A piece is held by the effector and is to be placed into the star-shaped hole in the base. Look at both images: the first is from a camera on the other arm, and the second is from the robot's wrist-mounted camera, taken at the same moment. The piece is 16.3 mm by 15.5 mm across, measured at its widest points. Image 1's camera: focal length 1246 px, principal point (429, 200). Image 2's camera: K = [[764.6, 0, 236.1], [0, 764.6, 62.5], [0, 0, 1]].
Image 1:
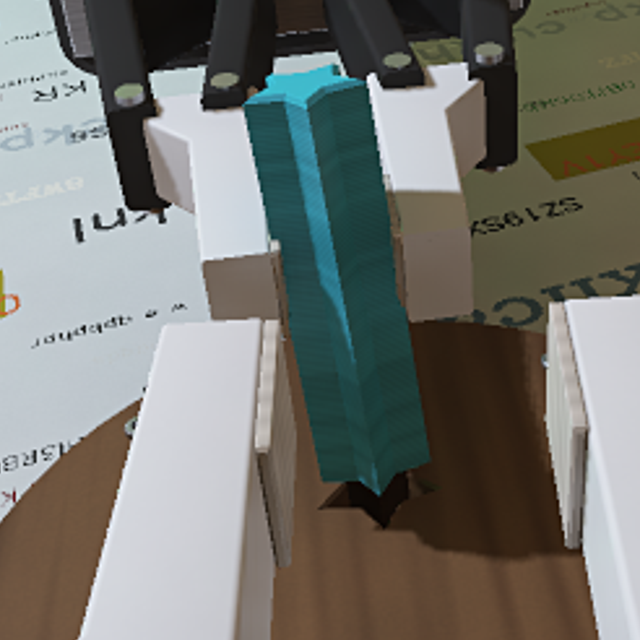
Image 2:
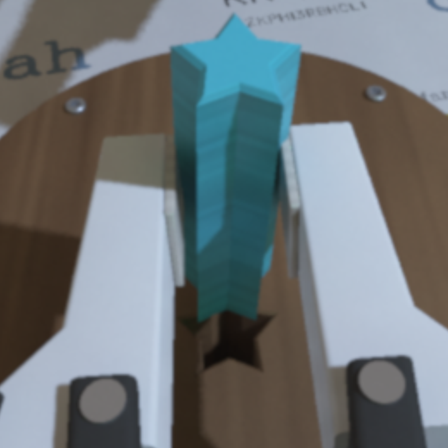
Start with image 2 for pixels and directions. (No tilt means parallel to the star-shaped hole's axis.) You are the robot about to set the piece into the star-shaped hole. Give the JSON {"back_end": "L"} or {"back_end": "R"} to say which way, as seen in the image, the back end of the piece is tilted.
{"back_end": "R"}
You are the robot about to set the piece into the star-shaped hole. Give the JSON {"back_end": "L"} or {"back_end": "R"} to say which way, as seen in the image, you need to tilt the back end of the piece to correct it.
{"back_end": "L"}
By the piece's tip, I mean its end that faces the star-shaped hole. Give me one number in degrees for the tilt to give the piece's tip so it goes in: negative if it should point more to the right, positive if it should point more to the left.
-2.1°
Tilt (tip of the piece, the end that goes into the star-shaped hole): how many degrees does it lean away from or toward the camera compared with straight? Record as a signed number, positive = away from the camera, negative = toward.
6.4°
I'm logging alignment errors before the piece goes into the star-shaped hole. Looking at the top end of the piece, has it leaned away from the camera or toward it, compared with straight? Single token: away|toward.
toward
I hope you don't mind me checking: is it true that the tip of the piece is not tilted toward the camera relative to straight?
Yes
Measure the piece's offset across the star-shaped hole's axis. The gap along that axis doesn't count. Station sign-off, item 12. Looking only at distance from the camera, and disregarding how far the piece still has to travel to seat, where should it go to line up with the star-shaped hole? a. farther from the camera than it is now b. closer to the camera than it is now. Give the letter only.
b
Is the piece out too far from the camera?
Yes
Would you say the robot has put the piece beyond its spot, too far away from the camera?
Yes
